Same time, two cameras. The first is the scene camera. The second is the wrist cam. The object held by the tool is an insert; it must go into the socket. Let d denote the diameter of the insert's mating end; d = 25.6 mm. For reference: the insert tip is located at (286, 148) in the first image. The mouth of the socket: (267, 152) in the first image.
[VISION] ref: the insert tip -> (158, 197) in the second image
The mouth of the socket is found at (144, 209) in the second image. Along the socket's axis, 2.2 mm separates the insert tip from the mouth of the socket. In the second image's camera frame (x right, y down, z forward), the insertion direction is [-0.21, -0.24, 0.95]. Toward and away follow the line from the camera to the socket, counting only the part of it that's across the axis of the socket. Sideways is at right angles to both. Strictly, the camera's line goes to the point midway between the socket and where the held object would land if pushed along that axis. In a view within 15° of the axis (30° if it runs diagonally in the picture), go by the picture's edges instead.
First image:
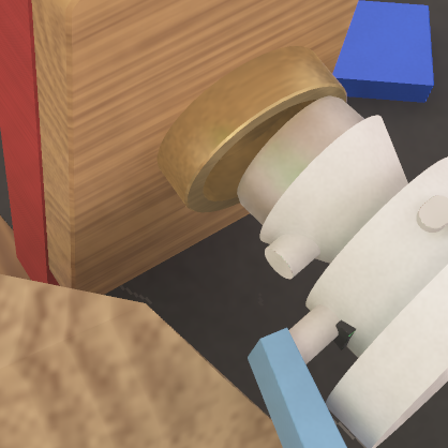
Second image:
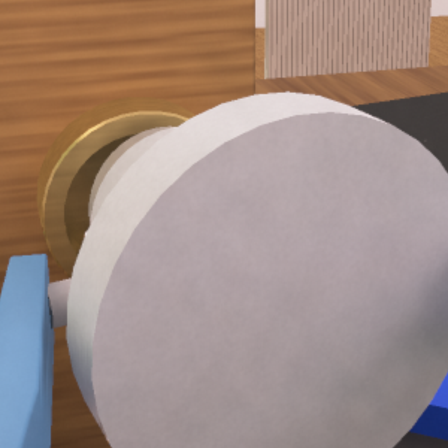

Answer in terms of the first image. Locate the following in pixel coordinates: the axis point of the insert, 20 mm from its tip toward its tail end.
(371, 225)
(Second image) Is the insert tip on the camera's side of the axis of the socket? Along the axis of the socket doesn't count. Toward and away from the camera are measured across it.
Yes
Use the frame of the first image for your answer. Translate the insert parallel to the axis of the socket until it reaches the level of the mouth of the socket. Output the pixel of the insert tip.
(279, 138)
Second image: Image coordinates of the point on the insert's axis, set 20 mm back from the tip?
(209, 243)
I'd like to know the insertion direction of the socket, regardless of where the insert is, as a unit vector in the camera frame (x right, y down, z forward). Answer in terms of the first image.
[-0.50, -0.75, 0.43]
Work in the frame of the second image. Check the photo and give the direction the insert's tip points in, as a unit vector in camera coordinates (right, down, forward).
[-0.37, -0.22, 0.90]
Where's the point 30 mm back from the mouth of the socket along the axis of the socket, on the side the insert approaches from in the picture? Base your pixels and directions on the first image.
(371, 285)
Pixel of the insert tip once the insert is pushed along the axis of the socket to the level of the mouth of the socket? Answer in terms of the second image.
(155, 192)
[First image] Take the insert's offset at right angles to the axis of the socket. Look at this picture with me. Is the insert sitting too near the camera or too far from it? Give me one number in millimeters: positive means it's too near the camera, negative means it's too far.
+1.8 mm
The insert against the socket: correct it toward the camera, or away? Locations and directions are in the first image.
away
